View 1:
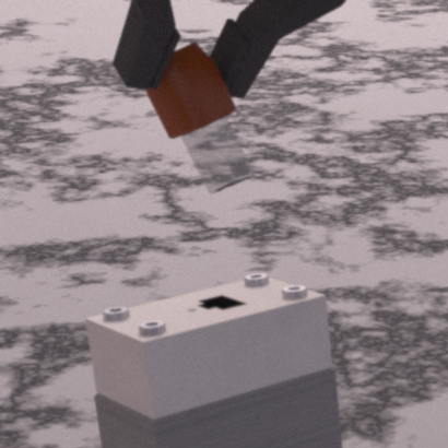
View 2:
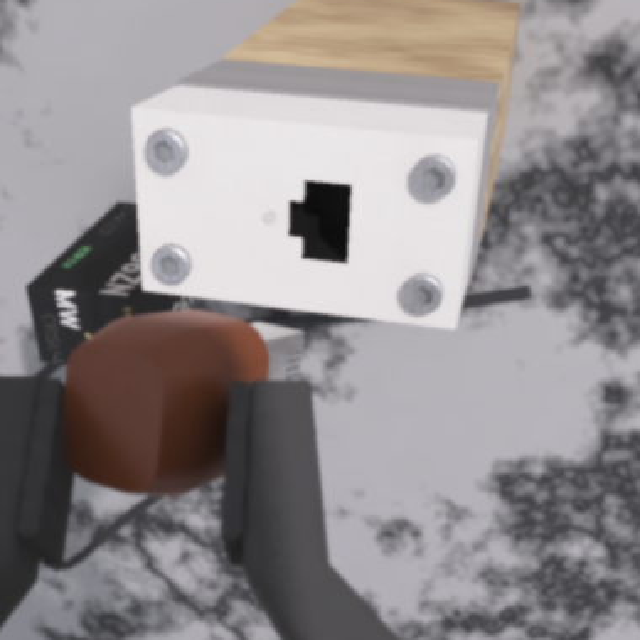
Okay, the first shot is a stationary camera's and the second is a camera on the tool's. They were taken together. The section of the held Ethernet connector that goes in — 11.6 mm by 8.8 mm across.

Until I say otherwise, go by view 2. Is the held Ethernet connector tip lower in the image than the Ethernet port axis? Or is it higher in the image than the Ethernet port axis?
Lower
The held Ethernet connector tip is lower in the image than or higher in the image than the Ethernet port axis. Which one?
Lower
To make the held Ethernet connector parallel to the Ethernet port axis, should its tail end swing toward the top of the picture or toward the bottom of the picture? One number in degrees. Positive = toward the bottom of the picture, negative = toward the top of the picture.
16
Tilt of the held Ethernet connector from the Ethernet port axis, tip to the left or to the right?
Right
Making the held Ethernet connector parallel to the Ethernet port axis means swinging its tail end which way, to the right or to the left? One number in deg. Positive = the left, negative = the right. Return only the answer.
-14
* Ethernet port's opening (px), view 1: (222,302)
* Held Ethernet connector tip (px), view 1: (232,183)
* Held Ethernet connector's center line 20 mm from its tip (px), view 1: (193,105)
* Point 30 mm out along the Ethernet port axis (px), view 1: (208,183)
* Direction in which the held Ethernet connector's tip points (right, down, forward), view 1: [0.39, 0.87, 0.30]
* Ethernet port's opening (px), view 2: (326,222)
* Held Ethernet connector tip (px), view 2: (276,372)
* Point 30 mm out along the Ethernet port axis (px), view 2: (273,295)
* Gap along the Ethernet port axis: 31.1 mm
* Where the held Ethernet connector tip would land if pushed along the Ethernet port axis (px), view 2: (329,284)
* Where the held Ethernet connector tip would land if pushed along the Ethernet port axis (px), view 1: (246,309)
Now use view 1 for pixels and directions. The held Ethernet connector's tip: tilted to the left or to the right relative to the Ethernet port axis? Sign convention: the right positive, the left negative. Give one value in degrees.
20
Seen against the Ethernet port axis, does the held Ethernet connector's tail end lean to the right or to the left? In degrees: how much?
20 deg left
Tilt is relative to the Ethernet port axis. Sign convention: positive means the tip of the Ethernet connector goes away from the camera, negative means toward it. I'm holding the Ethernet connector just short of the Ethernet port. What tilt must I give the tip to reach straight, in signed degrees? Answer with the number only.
7
